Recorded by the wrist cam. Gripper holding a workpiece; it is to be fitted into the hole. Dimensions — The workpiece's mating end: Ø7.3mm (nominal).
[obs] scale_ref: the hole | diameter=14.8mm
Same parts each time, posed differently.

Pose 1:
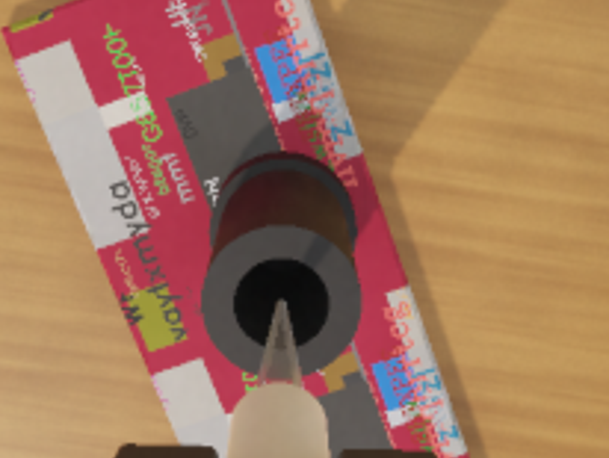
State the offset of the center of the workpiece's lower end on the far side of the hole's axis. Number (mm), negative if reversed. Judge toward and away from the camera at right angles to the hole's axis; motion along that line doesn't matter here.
0.0

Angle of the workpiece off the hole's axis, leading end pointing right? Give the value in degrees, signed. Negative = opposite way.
0

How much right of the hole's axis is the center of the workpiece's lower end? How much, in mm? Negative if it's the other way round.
0.0

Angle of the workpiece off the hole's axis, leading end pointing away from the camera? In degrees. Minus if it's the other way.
0
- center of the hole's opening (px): (281, 304)

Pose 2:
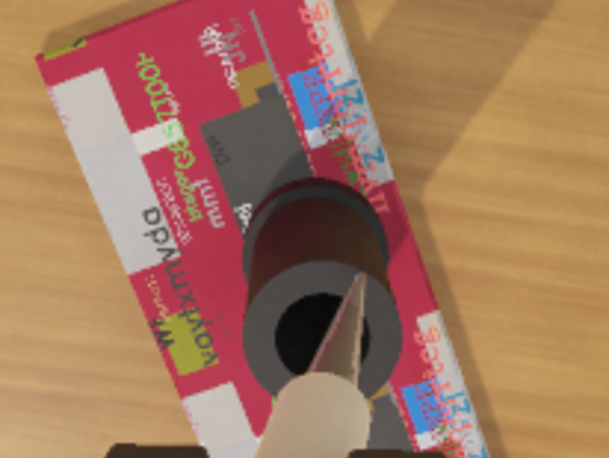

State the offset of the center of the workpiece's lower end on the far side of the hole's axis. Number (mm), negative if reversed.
-9.1

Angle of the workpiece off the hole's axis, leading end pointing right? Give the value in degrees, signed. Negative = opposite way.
+9

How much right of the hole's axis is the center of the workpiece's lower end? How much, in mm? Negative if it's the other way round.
+7.2

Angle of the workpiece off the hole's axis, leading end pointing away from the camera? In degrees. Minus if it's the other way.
-2
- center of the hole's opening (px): (322, 338)

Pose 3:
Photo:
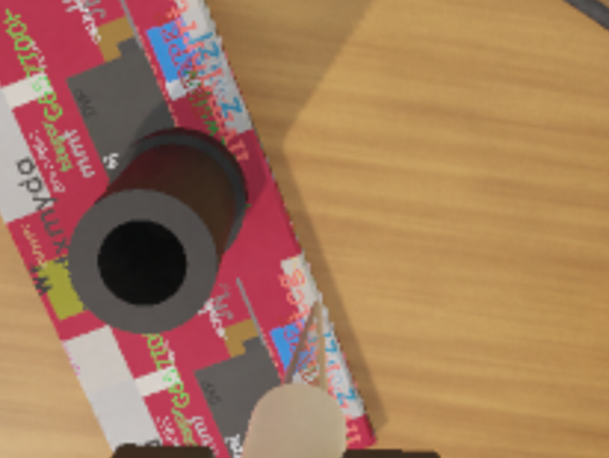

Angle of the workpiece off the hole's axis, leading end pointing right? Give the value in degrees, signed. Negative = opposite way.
+3

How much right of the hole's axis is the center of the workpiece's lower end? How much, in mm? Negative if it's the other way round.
+28.6

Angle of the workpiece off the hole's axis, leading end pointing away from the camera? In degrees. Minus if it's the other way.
-1
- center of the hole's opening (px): (142, 263)

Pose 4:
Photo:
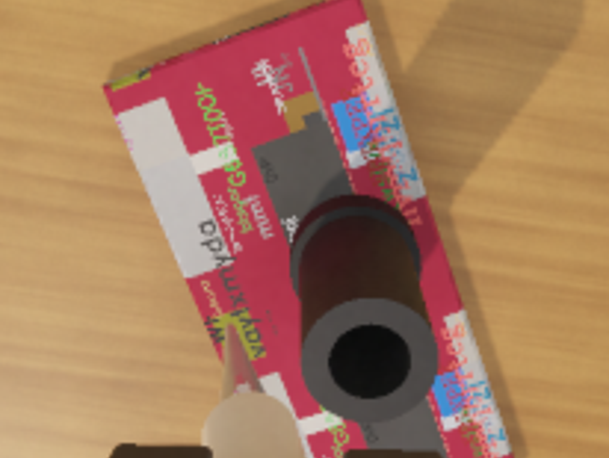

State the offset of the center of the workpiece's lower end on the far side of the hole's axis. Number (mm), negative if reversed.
-17.3

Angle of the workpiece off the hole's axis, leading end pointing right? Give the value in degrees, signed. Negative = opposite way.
-6

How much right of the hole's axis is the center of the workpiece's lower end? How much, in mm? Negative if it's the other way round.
-23.0

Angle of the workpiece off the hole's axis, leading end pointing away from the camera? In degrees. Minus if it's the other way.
+8
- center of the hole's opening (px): (369, 362)
